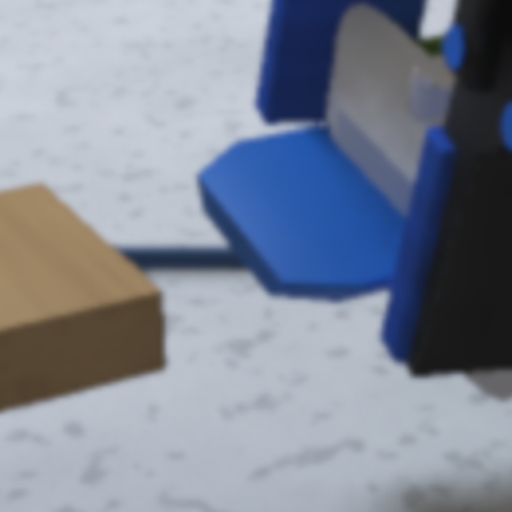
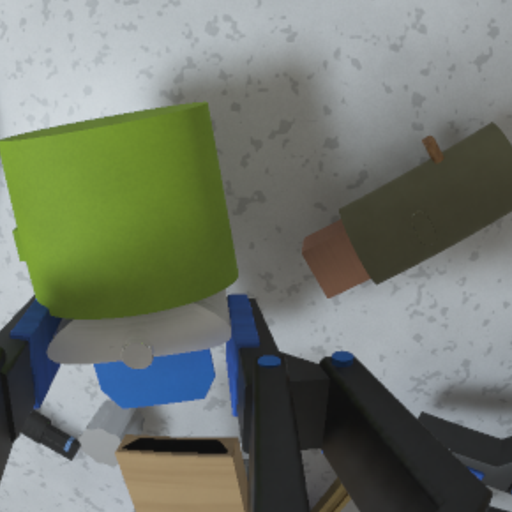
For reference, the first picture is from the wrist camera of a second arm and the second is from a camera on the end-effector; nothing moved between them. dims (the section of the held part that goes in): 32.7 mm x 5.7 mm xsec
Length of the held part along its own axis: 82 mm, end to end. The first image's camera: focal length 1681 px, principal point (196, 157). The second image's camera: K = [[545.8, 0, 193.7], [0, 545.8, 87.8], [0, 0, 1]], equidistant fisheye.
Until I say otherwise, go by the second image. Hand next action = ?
Twist the held part 14.3° clockwise, as seen from its rear end. Then push it straight in.
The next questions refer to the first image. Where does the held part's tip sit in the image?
(236, 239)
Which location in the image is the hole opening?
(102, 269)
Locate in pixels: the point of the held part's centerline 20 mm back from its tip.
(375, 207)
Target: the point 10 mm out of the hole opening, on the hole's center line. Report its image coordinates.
(177, 251)
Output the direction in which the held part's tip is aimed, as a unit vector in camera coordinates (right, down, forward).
[-0.90, 0.18, -0.39]
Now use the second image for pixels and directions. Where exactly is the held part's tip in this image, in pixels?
(163, 400)
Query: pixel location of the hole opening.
(175, 445)
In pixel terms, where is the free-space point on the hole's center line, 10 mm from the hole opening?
(169, 421)
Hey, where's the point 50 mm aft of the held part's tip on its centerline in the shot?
(125, 244)
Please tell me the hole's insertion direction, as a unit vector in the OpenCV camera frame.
[0.18, 0.98, 0.04]
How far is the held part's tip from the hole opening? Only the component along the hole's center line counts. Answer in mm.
18 mm
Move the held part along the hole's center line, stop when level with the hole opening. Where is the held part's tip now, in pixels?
(175, 445)
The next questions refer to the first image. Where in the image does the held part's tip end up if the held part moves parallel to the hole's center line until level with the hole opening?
(102, 270)
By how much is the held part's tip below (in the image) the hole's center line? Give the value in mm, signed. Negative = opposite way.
0
